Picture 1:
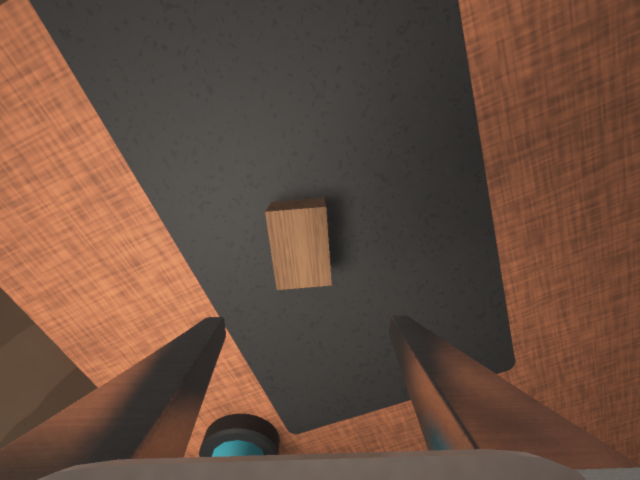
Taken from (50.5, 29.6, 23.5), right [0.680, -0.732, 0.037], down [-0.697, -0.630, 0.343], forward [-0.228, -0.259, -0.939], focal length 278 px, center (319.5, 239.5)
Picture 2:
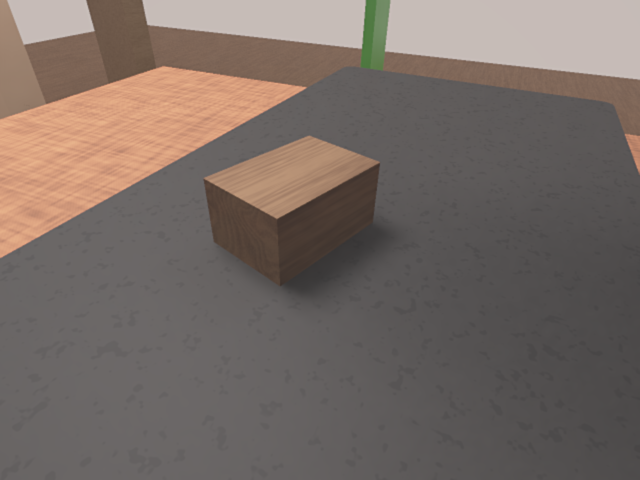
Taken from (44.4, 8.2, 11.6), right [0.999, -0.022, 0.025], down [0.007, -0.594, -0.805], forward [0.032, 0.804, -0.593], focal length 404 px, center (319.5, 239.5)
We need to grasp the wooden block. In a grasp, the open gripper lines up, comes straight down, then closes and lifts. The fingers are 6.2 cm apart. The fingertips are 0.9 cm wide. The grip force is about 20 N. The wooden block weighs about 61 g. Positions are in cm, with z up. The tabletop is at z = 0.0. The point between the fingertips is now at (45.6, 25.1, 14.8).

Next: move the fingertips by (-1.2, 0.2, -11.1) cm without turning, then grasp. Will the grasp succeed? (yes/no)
no
